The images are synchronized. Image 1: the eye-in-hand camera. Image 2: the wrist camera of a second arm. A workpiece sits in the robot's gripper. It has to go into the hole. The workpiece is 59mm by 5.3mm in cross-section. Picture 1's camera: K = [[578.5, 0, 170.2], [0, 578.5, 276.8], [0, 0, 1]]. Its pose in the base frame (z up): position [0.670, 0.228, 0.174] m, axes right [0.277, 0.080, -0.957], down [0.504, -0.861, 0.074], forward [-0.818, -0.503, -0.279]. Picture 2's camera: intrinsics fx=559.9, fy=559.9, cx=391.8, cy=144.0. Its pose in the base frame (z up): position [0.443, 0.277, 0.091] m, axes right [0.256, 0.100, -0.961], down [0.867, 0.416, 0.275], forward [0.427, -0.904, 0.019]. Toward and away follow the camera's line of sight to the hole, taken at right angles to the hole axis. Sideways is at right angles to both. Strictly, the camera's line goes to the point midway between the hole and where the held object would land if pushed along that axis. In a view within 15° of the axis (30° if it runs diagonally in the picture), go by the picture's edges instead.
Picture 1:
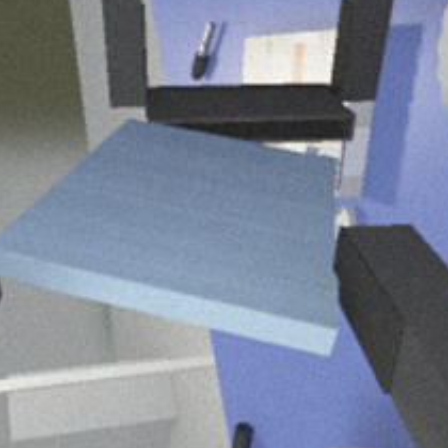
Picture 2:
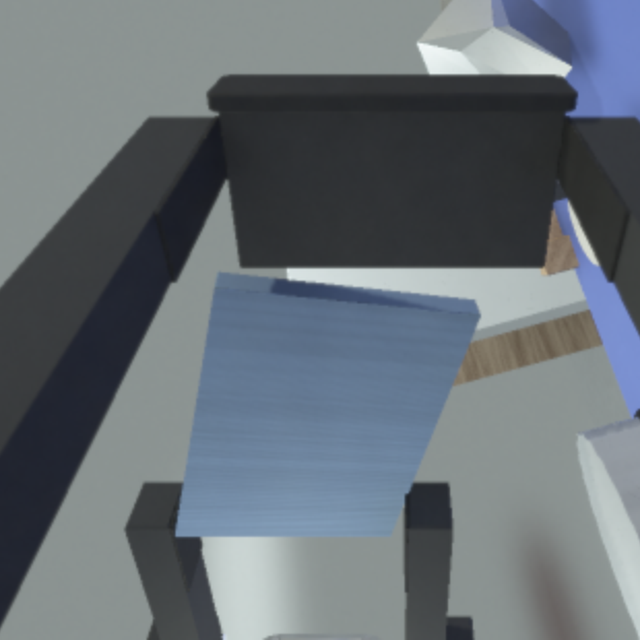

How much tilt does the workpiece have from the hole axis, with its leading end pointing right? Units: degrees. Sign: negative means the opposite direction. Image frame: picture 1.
13

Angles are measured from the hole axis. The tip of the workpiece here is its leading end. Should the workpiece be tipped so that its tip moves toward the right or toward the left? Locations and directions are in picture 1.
Its tip should move toward the left.

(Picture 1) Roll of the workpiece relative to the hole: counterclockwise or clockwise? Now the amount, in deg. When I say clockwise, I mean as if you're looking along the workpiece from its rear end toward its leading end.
clockwise, 8 degrees

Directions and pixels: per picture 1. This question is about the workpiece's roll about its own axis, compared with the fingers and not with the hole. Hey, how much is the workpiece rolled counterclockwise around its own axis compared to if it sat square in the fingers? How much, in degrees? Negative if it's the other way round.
-8

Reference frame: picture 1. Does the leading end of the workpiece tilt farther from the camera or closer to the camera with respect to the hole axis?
farther
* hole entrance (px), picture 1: (251, 130)
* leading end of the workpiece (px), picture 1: (227, 146)
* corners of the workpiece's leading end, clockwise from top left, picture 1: (129, 118), (334, 158), (329, 175), (127, 135)
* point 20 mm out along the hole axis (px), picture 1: (262, 152)
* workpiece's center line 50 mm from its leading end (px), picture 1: (192, 217)
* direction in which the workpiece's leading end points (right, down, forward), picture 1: [0.23, -0.49, 0.84]
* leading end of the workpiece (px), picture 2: (354, 293)
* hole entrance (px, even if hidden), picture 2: (392, 256)
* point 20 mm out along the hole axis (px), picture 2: (392, 330)
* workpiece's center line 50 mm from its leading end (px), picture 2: (310, 446)
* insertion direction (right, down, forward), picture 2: [0.00, -0.91, -0.42]
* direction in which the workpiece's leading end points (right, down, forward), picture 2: [0.25, -0.88, -0.40]
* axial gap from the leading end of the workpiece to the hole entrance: 10.7 mm
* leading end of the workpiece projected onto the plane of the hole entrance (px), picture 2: (353, 253)
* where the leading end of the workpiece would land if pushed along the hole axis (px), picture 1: (223, 135)
